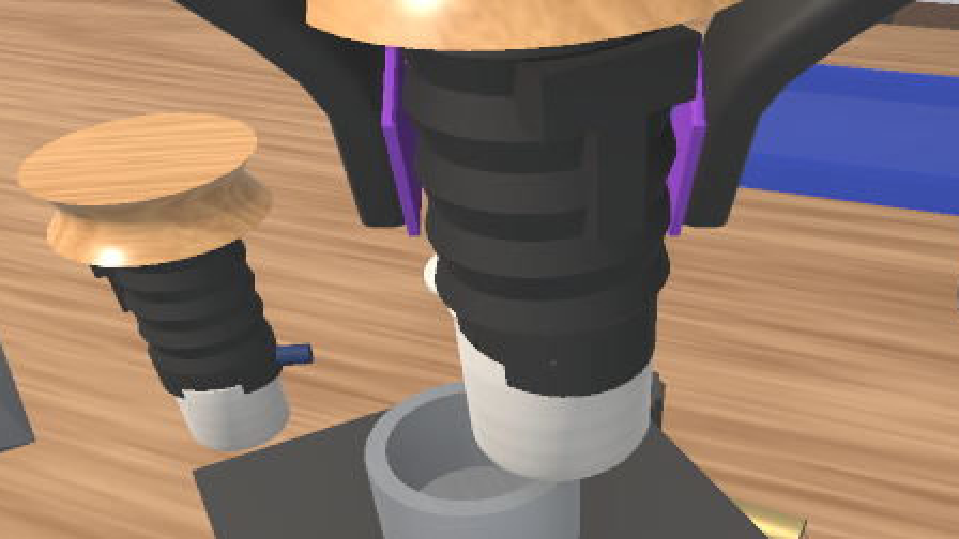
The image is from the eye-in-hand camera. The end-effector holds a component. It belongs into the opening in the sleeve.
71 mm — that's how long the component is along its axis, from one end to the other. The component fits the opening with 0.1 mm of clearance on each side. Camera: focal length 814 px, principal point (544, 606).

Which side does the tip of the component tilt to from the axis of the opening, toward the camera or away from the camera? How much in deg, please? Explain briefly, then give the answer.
If it were straight, the component would be seen about 53° from end-on
It's seen about 51° from end-on
Its top leans 53 - 51 = 2° toward the camera, so its tip points away from the camera
=> Away, 2 degrees
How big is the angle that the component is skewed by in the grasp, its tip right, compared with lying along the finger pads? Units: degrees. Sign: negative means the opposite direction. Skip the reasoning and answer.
+4
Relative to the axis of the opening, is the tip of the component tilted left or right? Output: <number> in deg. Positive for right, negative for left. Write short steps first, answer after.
Tip at (560, 423)
50 mm back along its center line: (539, 59)
If it were straight, that would be at (553, 53)
The difference has a component of 15.6 px left
At about 9.07 px/mm, that's 15.6 / 9.07 = 1.7 mm
Its top leans asin(1.7 / 50) = 2° that way, so its tip points right
=> +2
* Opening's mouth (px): (472, 442)
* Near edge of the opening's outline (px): (473, 500)
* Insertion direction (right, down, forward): [0.03, 0.65, 0.76]
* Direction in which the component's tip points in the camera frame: [0.06, 0.62, 0.78]
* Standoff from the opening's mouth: 3.1 mm
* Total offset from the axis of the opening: 14.2 mm
